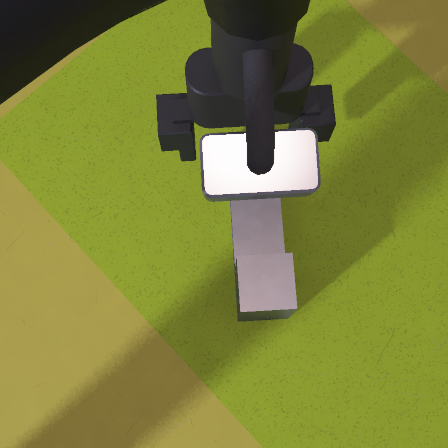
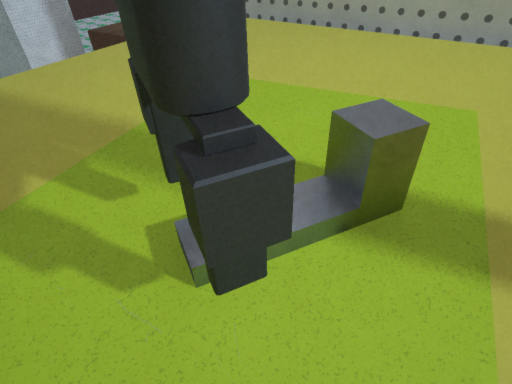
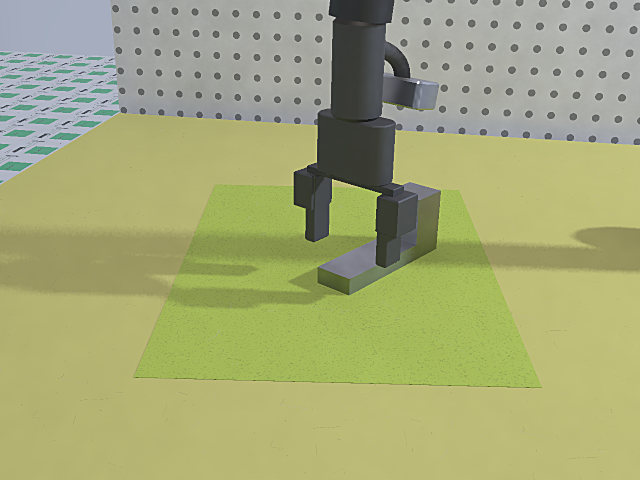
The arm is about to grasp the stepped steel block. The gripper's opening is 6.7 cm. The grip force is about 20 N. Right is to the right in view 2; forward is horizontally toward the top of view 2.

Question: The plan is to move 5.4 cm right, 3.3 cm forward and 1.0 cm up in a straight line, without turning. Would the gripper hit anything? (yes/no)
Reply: no
